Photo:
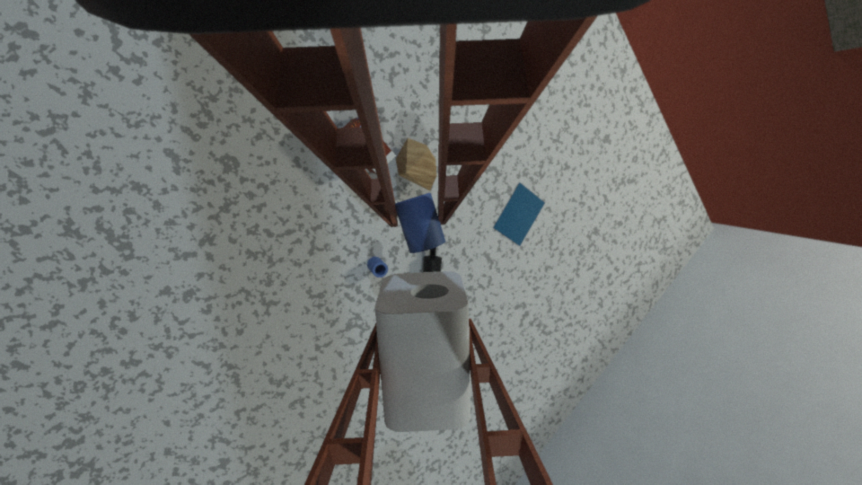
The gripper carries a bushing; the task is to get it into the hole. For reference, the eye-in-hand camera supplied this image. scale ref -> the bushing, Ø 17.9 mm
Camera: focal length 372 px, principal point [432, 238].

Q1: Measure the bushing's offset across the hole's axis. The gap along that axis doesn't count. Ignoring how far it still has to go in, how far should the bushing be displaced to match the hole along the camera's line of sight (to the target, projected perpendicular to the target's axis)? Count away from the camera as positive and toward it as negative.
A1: -3 mm
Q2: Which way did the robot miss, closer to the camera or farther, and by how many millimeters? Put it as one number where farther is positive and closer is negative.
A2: +3 mm
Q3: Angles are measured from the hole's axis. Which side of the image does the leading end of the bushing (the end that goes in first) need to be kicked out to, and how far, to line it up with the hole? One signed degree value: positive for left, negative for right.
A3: 15°
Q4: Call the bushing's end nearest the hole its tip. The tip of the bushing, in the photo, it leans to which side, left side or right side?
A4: right
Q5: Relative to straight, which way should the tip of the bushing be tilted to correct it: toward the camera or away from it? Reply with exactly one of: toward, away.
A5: away
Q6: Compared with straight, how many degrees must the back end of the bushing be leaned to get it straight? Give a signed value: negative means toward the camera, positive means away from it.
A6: -6°
